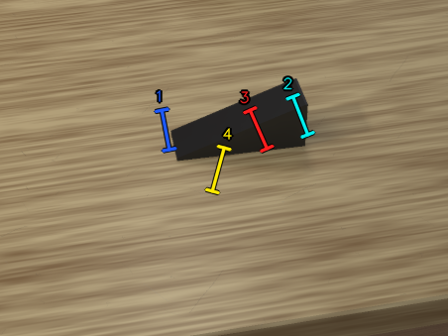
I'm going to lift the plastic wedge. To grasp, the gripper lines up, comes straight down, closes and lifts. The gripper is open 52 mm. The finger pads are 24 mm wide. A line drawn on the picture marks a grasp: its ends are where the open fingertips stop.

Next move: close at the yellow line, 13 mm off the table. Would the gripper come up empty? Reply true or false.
true
